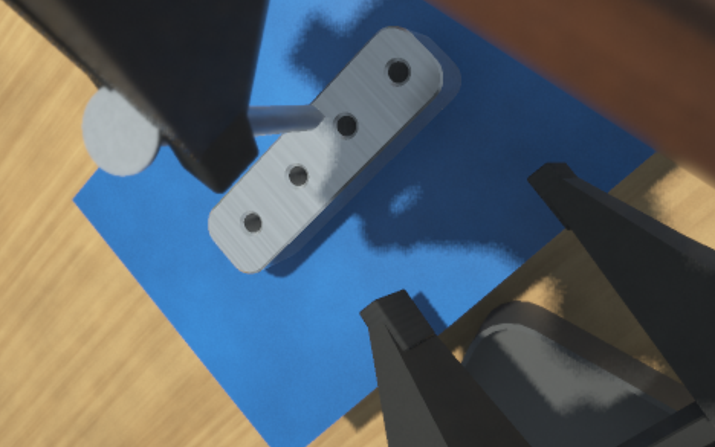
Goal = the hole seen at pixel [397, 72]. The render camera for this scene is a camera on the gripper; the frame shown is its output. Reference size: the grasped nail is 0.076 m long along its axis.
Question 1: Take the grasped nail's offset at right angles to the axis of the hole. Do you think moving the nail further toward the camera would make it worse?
No

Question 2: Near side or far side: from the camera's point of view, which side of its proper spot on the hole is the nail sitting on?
Far side

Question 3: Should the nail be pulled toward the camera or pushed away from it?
pulled

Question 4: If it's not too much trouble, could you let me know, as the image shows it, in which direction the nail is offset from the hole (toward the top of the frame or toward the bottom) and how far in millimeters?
Toward the bottom of the frame, 12.2 mm

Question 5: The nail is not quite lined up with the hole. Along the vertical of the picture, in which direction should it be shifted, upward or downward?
Upward

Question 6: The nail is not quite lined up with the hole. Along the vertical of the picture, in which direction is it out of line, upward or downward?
Downward
